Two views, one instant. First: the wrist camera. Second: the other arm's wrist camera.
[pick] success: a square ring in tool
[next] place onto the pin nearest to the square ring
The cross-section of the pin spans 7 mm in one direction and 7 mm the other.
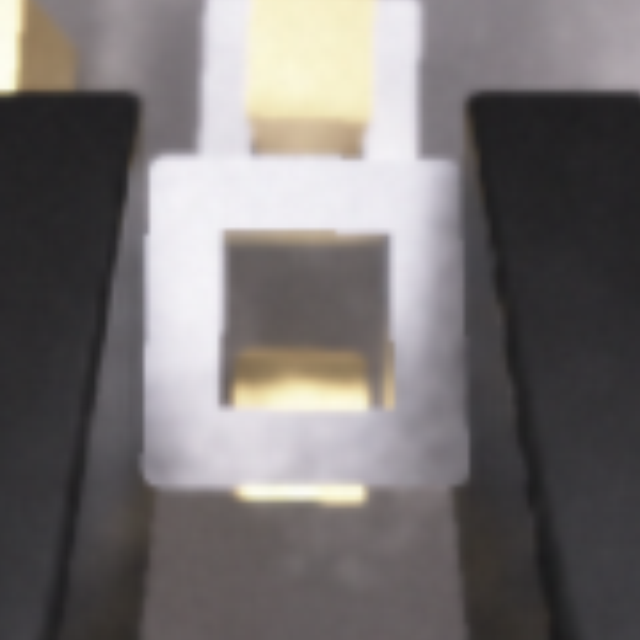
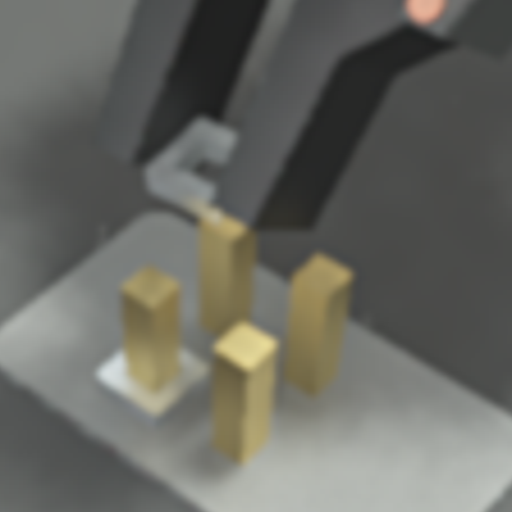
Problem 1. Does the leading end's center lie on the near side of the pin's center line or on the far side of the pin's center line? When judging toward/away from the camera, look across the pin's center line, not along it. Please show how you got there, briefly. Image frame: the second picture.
Leading end at [210, 180], pin at [228, 220]
Gap along the axis ≈ 12.4 mm
Pushed straight on, it lands at [209, 237]
Its miss has a component of 17.4 px to the near side
Scale that way ≈ 4.18 px/mm
Offset = 17.4 / 4.18 = 4.2 mm
=> Near side

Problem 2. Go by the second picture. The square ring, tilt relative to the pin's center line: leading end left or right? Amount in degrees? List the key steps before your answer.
Leading end at [210, 180]
10 mm back along its center line: [203, 132]
If it were straight, that would be at [211, 130]
The difference has a component of 7.5 px left
At about 6.54 px/mm, that's 7.5 / 6.54 = 1.1 mm
Its tail end leans asin(1.1 / 10) = 6° that way, so its leading end points right
=> 6 deg right
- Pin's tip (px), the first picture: [299, 427]
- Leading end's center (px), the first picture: [300, 326]
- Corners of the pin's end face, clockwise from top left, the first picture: [236, 356], [366, 361], [363, 498], [230, 494]
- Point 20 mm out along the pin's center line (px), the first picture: [298, 455]
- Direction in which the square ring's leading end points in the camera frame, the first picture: [-0.07, 0.32, 0.94]
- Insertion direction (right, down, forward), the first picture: [0.00, 0.23, 0.97]
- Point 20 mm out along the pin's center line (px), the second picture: [232, 125]
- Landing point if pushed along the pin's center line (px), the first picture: [300, 325]

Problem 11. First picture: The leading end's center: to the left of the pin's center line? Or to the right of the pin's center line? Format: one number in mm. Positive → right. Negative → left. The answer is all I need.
0.1
